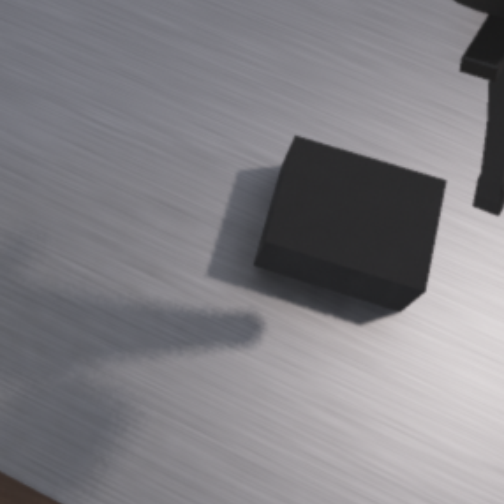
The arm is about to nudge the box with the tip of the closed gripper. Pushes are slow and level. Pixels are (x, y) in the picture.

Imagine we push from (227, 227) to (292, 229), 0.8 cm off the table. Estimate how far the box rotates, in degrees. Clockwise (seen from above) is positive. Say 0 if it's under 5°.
0
